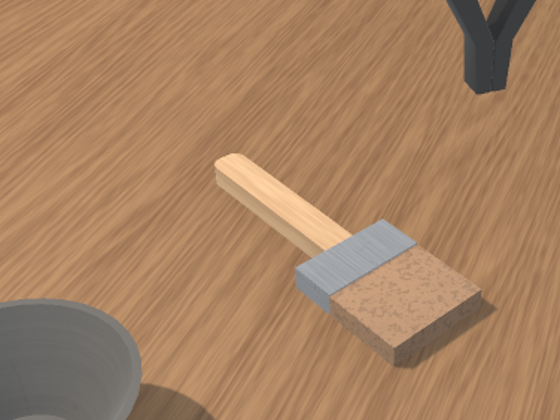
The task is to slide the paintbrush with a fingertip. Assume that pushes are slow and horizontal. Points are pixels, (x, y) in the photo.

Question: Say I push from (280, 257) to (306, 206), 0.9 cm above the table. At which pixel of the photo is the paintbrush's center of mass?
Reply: (346, 257)

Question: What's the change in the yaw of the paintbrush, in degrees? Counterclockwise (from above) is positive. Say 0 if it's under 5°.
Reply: -17
